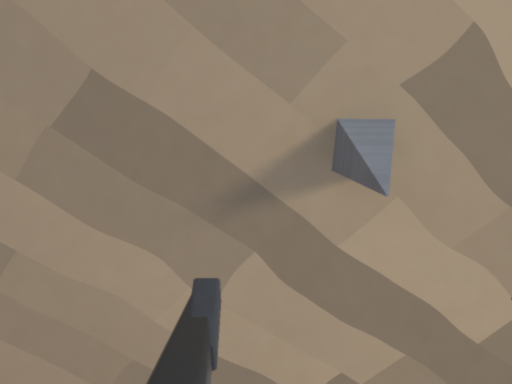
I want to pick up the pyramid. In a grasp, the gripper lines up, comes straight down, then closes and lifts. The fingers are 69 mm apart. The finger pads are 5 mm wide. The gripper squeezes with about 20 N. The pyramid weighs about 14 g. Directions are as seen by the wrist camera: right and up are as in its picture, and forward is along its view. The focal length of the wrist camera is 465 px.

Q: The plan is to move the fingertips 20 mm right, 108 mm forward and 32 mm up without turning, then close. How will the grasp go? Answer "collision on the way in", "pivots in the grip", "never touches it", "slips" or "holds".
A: holds

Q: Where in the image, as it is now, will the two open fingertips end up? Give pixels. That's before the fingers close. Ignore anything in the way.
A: [282, 171] and [429, 170]

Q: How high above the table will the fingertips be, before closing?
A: 30 mm

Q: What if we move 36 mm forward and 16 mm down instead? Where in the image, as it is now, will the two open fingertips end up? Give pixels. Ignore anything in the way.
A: [229, 317] and [450, 315]

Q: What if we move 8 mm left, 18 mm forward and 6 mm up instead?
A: [198, 254] and [450, 251]

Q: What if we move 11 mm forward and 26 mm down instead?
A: [224, 382] and [491, 378]

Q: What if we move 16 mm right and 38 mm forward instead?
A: [281, 264] and [498, 262]

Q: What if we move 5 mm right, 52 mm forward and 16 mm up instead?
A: [246, 212] and [446, 210]
